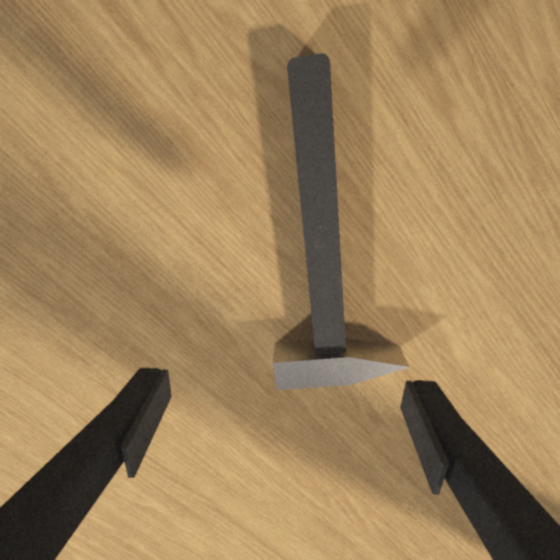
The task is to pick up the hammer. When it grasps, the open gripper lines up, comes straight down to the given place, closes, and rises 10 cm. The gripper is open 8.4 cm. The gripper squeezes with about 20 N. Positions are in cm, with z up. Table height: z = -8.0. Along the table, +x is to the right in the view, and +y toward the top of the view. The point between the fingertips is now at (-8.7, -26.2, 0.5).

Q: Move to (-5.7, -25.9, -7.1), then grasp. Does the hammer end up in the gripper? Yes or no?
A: Yes

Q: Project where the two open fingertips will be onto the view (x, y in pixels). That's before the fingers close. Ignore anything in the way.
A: (268, 288) and (419, 294)

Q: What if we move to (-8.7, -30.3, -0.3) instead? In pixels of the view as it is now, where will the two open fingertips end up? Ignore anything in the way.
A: (189, 445) and (383, 455)
